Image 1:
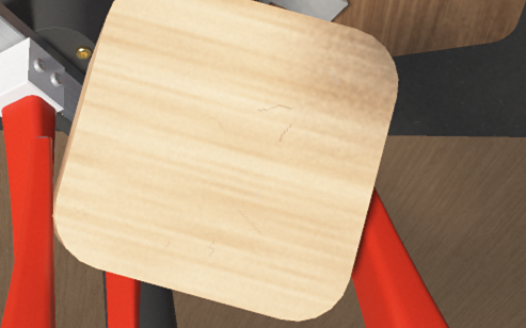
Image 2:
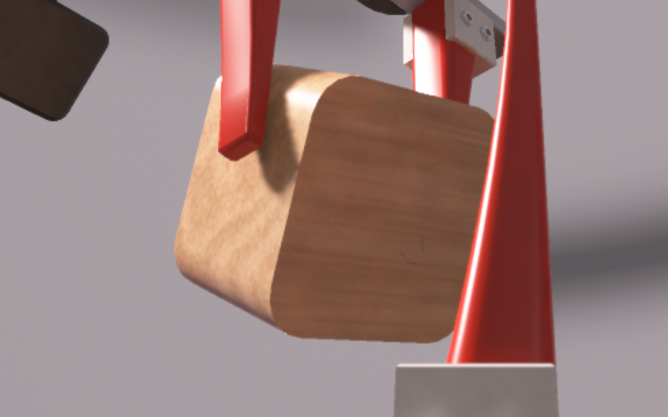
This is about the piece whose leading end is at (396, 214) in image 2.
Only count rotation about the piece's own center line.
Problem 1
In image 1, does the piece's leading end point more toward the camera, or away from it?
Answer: away
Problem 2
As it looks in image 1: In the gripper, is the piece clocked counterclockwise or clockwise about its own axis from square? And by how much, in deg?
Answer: clockwise, 15 degrees
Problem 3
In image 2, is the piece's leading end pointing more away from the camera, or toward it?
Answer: toward
